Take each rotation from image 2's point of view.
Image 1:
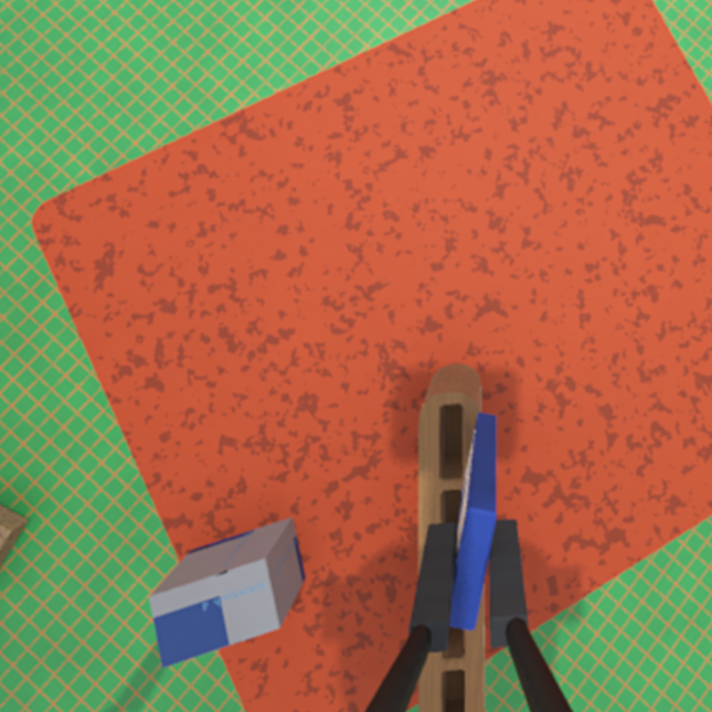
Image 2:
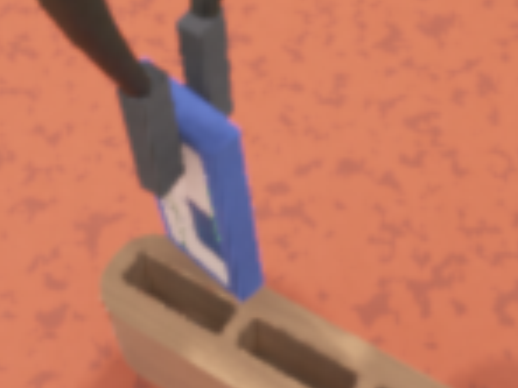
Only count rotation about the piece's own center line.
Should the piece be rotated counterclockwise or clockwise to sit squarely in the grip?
Counterclockwise
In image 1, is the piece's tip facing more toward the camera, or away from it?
Away
